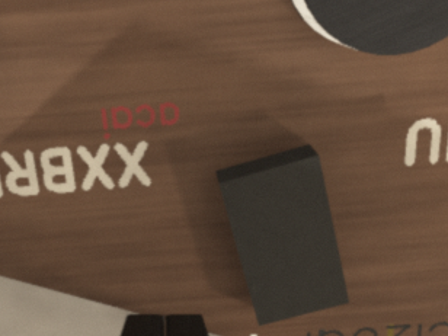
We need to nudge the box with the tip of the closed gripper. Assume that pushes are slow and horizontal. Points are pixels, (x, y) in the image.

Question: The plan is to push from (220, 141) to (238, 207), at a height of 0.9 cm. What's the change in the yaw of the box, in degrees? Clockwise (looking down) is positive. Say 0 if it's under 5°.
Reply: -10
